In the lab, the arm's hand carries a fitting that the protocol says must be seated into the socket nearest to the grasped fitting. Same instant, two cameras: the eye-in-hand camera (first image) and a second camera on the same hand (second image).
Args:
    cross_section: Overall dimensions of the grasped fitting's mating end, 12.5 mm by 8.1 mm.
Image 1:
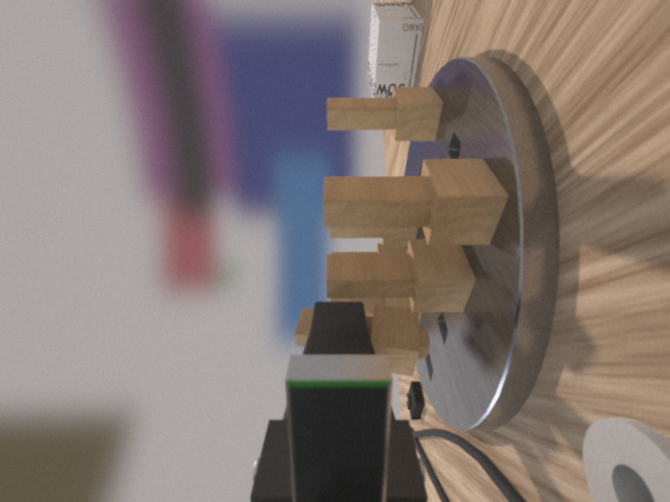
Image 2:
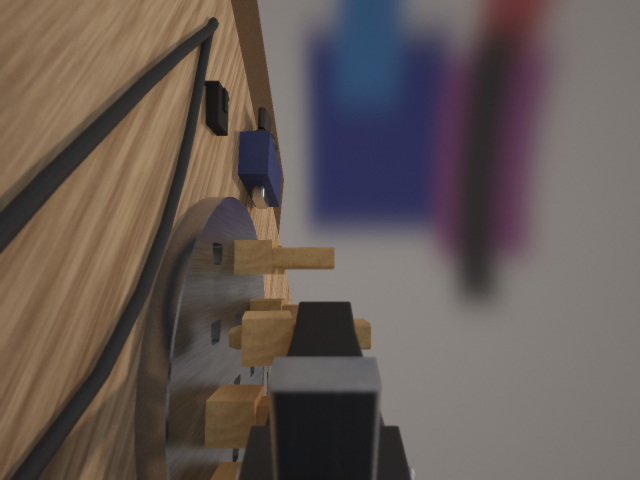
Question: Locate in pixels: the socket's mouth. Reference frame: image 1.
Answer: (442, 326)
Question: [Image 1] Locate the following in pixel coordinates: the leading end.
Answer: (428, 343)
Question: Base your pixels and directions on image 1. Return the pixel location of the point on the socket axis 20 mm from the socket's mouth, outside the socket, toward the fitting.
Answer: (399, 327)
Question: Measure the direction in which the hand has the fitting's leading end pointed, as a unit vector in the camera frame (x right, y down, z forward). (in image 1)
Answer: [0.99, 0.10, -0.12]
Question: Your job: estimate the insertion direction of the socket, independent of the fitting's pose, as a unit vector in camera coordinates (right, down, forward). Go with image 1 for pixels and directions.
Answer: [1.00, -0.01, 0.01]
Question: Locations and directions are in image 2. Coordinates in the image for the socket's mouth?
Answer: (216, 332)
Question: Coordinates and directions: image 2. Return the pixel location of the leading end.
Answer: (229, 337)
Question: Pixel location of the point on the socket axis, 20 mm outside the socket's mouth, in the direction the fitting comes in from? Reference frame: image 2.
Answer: (261, 332)
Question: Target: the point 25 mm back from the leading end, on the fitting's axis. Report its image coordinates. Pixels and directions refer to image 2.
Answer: (290, 335)
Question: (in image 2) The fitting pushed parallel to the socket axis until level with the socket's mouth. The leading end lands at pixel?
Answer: (208, 337)
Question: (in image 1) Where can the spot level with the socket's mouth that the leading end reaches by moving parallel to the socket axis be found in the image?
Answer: (448, 343)
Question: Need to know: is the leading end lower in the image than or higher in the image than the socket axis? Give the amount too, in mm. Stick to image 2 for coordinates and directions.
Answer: Lower, 2.0 mm
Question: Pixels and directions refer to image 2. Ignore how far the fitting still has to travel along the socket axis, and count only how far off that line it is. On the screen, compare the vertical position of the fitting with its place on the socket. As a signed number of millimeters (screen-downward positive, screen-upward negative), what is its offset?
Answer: +2.0 mm
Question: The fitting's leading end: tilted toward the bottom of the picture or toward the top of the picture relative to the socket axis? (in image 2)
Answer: Down
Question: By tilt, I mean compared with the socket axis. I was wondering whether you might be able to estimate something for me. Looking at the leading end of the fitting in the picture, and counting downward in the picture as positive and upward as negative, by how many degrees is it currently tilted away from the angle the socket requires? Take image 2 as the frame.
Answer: +1.9°
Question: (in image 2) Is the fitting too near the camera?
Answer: Yes
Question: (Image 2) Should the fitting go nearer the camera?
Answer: No
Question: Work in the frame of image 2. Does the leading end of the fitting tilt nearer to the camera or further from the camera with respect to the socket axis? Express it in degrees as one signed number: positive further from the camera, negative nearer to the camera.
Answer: -9.7
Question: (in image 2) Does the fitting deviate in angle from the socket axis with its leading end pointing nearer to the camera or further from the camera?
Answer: Nearer
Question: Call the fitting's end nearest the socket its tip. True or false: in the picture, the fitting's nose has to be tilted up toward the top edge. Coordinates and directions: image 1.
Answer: True
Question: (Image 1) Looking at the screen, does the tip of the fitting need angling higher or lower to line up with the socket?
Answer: Higher
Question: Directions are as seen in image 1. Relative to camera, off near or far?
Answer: Near
